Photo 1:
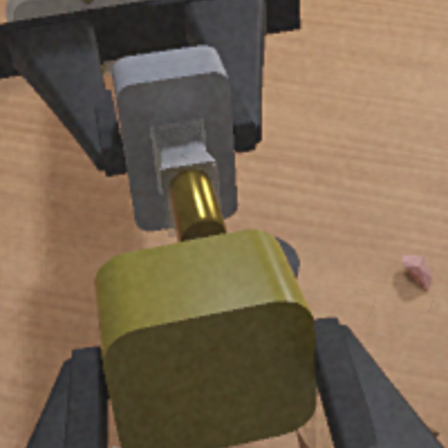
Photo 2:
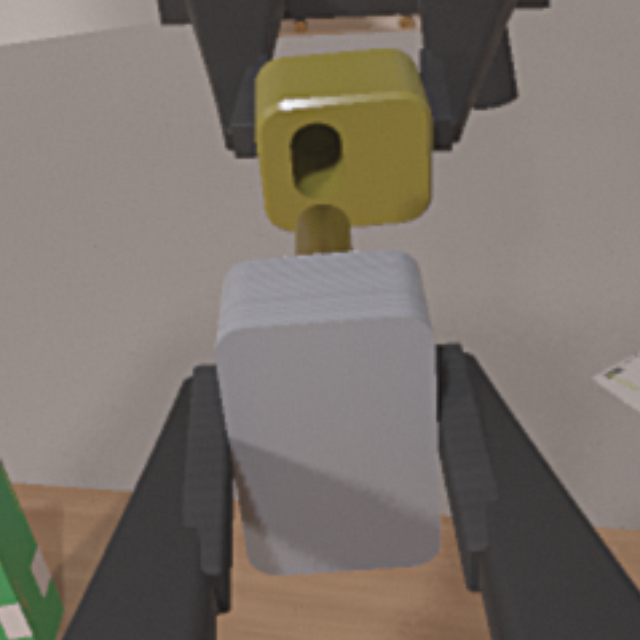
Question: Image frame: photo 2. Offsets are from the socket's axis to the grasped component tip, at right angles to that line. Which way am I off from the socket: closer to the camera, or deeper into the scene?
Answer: Deeper into the scene.
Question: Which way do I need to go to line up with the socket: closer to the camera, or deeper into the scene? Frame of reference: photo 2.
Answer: Closer to the camera.
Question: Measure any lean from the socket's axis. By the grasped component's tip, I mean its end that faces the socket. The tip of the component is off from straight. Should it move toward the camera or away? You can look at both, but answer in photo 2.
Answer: toward
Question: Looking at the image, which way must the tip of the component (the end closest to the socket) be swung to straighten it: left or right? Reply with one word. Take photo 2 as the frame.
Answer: left
